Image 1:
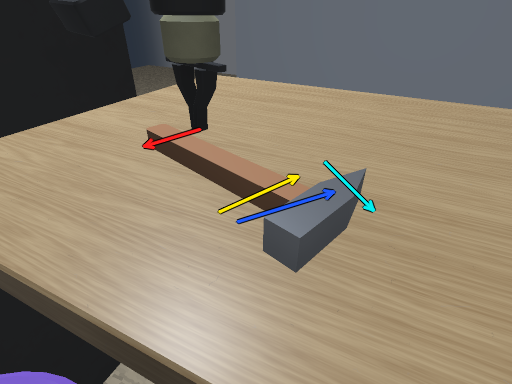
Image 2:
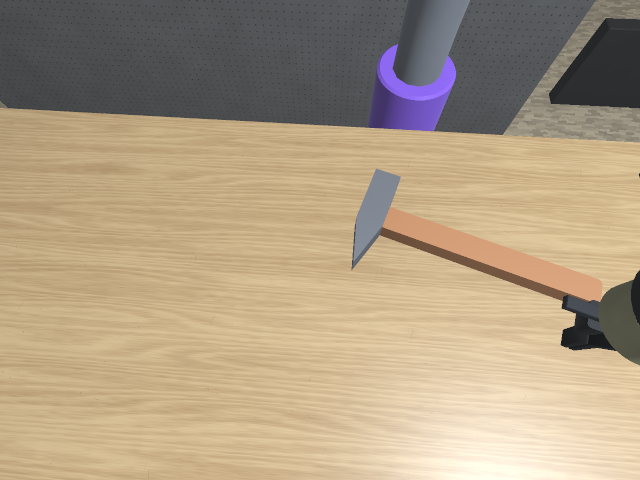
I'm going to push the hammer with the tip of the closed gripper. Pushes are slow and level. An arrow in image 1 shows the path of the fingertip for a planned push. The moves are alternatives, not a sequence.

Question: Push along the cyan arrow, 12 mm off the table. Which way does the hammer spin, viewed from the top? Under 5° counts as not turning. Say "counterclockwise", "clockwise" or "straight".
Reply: clockwise

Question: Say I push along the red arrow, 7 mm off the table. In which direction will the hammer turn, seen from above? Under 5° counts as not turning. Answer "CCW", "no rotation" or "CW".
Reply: CCW
